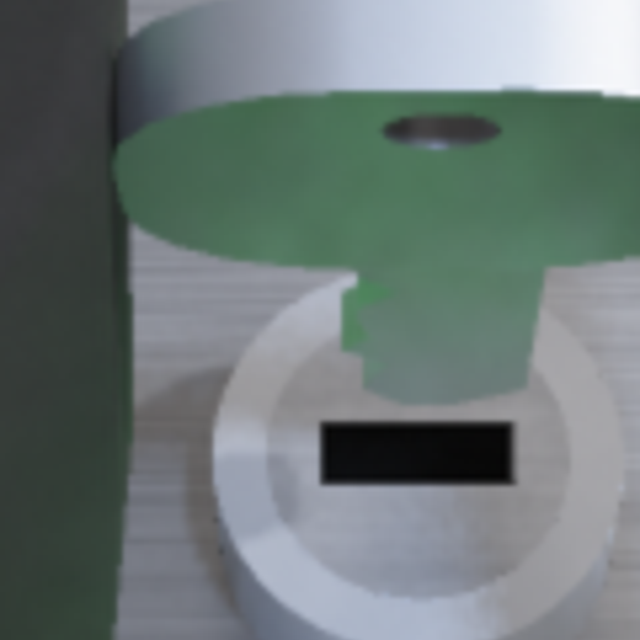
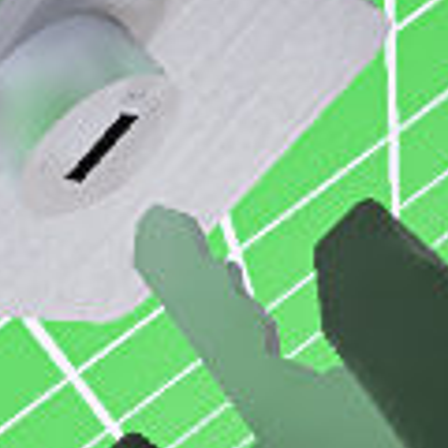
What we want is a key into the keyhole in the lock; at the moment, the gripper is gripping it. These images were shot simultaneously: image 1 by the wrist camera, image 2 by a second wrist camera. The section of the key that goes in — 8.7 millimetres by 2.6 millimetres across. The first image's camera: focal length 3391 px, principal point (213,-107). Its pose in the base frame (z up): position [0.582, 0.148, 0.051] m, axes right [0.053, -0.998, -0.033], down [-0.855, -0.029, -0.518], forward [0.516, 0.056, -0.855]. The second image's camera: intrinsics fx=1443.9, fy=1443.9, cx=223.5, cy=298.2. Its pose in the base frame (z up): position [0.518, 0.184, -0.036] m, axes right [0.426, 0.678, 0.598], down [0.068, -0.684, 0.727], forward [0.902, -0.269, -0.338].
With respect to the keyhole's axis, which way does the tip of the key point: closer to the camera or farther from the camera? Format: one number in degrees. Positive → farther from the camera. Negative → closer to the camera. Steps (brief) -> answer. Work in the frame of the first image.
Tip at (428,376)
30 mm back along its center line: (435,197)
If it were straight, that would be at (444,67)
The difference has a component of 124.5 px closer to the camera
At about 23.32 px/mm, that's 124.5 / 23.32 = 5.3 mm
Its rear end leans asin(5.3 / 30) = 10° that way, so its tip points farther from the camera
So: 10
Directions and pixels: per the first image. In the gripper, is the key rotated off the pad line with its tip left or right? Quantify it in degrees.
2° right
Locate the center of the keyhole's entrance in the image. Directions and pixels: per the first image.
(417,453)
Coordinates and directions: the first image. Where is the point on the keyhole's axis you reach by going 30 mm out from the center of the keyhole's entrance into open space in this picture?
(431,176)
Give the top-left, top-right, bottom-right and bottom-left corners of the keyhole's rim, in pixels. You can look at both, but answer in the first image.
(320,421), (514,421), (516,485), (320,485)
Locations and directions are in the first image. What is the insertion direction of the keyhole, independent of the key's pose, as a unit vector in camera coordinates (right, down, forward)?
[0.03, 0.52, 0.85]
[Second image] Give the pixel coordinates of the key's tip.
(153,215)
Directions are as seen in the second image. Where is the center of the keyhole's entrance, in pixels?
(101,147)
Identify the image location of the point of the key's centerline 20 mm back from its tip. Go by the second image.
(259,359)
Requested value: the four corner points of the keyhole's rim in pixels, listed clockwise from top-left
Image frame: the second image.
(122,111), (139,116), (80,182), (63,178)
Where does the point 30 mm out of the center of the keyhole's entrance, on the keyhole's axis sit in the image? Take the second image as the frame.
(281,366)
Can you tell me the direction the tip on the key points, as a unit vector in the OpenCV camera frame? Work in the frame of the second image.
[-0.52, -0.70, 0.49]
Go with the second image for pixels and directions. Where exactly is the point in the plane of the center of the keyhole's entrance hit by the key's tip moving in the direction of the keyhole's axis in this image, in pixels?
(99,149)
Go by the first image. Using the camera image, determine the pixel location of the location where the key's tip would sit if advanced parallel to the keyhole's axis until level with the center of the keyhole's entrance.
(424,453)
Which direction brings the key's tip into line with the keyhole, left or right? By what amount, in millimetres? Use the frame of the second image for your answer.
0.3 mm right
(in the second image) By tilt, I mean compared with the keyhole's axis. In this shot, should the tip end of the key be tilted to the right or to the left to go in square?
It should be tilted to the left.
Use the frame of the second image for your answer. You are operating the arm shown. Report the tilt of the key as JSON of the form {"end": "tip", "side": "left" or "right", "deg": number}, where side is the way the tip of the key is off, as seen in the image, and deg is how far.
{"end": "tip", "side": "right", "deg": 2}
